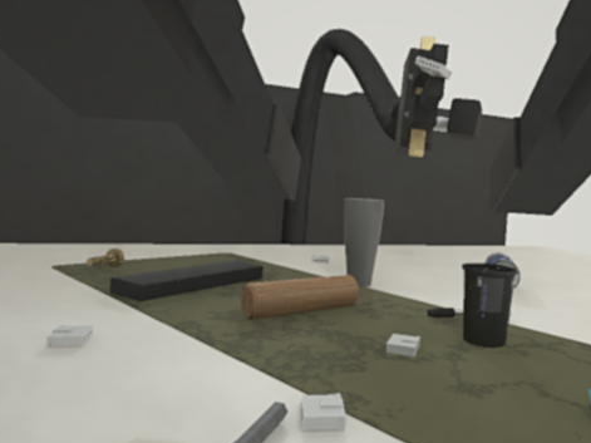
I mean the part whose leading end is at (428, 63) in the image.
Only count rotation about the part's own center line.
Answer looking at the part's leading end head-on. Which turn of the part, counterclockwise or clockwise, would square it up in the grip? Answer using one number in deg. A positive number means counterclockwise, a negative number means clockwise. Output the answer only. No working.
20
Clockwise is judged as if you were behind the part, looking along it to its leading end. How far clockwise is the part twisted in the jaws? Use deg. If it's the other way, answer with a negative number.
-20
